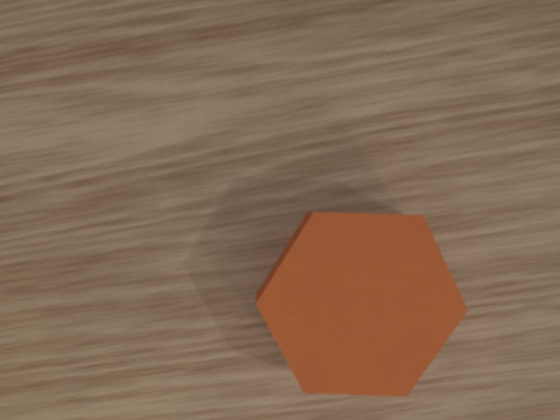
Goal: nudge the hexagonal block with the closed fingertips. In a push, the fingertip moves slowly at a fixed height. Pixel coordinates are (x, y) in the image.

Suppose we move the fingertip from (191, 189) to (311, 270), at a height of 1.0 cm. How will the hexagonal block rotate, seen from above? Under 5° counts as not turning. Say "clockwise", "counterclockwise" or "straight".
straight

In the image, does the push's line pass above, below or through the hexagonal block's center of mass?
Through it

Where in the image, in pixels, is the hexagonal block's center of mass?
(355, 301)

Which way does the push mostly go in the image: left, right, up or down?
right
